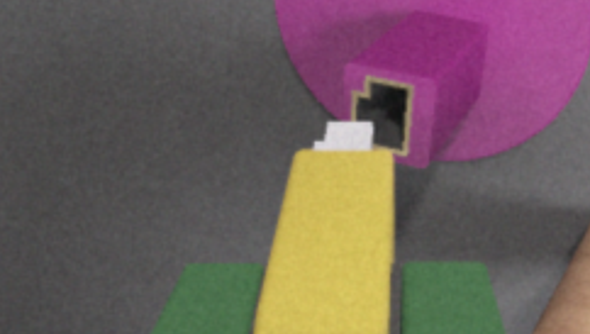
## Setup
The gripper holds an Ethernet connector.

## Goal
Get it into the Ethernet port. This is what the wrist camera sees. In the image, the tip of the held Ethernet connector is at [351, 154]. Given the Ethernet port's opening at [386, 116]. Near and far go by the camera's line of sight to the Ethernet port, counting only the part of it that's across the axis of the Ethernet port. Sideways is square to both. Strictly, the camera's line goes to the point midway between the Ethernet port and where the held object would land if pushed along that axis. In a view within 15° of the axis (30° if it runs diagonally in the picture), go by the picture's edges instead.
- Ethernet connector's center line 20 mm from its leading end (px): [343, 222]
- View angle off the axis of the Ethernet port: 32°
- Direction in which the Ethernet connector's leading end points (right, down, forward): [0.00, -0.63, 0.77]
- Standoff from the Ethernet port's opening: 17.2 mm
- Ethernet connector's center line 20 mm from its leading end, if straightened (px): [293, 218]
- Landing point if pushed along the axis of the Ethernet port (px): [391, 112]

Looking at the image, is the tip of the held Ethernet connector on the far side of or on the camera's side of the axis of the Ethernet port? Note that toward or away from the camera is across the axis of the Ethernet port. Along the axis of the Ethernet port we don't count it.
Camera's side

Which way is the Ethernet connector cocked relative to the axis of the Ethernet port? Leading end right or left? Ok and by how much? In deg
16° left

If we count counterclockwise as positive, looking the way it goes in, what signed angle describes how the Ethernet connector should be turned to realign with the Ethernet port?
-5°

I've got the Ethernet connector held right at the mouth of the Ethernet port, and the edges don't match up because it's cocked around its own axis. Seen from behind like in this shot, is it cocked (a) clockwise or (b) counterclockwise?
b
